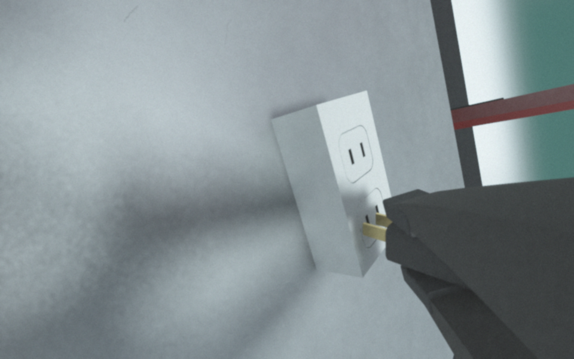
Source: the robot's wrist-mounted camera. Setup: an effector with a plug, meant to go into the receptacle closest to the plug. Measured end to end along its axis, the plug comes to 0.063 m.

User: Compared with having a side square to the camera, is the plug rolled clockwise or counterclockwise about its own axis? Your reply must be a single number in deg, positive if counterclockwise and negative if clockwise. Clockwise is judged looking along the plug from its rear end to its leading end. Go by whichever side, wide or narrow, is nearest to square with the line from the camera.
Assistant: 31
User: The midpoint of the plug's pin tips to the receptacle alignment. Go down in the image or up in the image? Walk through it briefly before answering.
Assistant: Leading end at (369, 223), receptacle at (373, 216)
Gap along the axis ≈ 1.4 mm
Pushed straight in, it lands at (367, 223)
Its miss has a component of 6.6 px down in the image
Scale that way ≈ 1.95 px/mm
Offset = 6.6 / 1.95 = 3.4 mm
Final answer: up
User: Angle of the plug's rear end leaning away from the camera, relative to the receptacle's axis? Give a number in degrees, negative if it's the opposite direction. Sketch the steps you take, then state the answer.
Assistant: Leading end at (369, 223)
10 mm back along its center line: (388, 228)
If it were straight, that would be at (388, 223)
The difference has a component of 0.1 px toward the camera
At about 0.88 px/mm, that's 0.1 / 0.88 = 0.1 mm
Its rear end leans asin(0.1 / 10) = 1° that way, so its leading end points away from the camera
Final answer: -1
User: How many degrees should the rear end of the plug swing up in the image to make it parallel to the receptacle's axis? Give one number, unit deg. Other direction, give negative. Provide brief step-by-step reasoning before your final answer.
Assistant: Leading end at (369, 223)
10 mm back along its center line: (388, 228)
If it were straight, that would be at (388, 223)
The difference has a component of 4.7 px down in the image
At about 2.1 px/mm, that's 4.7 / 2.1 = 2.2 mm
Its rear end leans asin(2.2 / 10) = 13° that way, so its leading end points up in the image
Final answer: 13
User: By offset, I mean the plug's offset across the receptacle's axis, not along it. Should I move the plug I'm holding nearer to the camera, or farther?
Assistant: I should move it farther.
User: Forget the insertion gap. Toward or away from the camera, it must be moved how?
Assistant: Away from the camera
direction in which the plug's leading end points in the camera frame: [-0.70, -0.14, 0.70]
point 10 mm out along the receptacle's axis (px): (391, 217)
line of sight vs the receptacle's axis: 64°
